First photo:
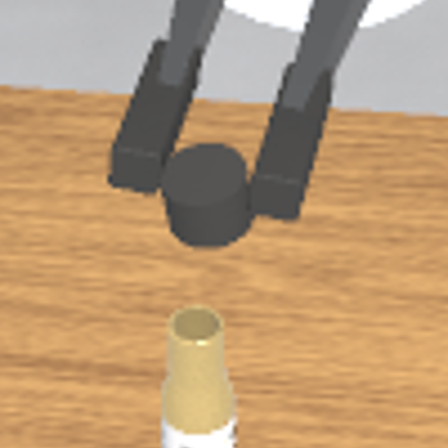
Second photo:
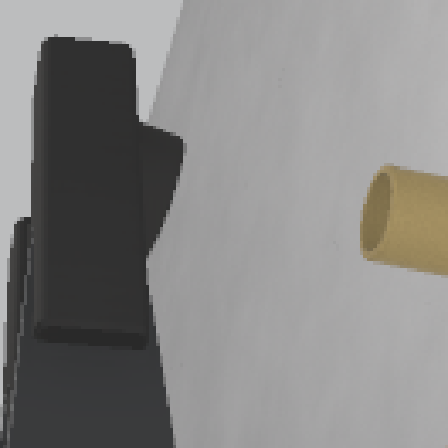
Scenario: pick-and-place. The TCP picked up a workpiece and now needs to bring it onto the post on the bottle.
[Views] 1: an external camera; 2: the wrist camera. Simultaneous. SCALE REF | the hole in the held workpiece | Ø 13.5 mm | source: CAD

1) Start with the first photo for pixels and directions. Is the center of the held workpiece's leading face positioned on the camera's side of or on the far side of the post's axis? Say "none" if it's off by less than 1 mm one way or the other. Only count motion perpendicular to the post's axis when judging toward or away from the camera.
Far side
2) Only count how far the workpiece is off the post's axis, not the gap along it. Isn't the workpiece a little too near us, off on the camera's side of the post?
No
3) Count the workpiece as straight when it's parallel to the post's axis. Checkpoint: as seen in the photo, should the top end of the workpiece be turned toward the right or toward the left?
right
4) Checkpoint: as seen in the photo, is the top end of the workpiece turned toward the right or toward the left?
left
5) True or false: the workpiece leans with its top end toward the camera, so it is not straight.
True
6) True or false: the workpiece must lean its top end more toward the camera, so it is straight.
False
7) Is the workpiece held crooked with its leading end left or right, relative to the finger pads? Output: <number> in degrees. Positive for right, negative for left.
11.4
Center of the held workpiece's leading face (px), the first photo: [212, 218]
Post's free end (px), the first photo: [195, 324]
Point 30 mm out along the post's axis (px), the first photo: [193, 218]
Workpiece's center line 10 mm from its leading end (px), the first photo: [205, 183]
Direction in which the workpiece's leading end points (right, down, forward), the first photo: [0.16, 0.66, 0.73]
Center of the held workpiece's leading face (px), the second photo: [156, 207]
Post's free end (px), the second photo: [376, 212]
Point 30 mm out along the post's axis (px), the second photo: [141, 163]
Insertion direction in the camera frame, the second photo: [0.98, 0.21, 0.04]
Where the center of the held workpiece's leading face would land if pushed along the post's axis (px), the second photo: [370, 251]
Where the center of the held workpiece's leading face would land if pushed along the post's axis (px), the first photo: [213, 313]
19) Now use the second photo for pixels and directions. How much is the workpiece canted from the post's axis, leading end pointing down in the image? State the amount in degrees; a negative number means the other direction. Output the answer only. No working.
8.4
